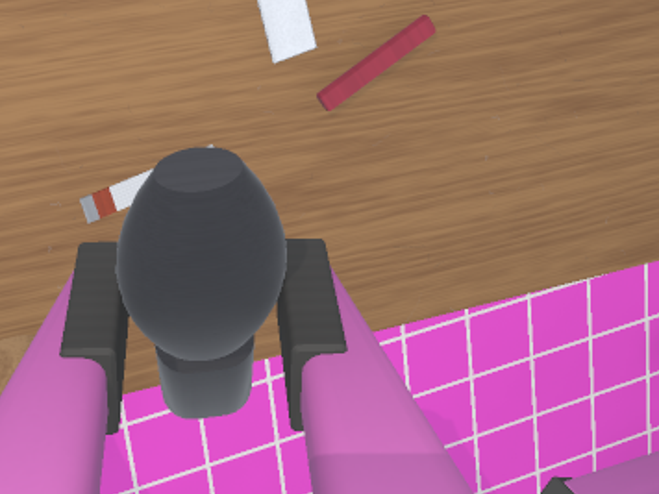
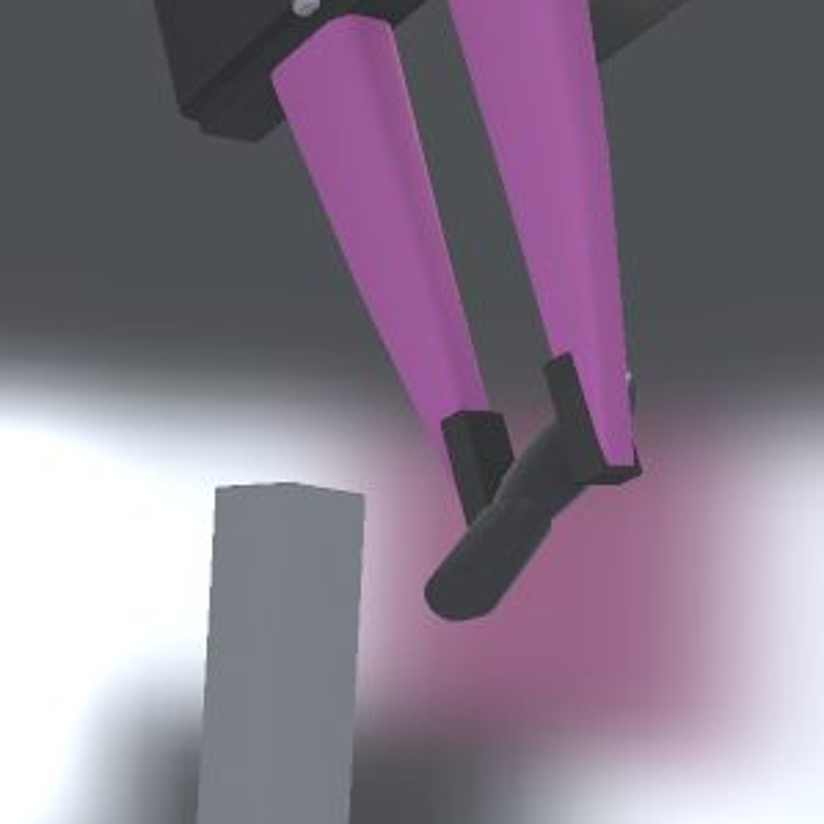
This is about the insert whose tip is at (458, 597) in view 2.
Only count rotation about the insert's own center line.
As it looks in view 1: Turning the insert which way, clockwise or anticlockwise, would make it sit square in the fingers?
clockwise

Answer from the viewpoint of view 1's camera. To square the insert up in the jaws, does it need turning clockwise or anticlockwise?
clockwise

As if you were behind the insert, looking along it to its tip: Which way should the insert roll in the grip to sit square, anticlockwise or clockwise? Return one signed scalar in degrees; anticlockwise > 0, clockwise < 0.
-6

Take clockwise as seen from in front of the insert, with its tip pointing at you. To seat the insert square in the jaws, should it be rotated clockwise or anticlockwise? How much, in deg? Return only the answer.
anticlockwise, 6 degrees
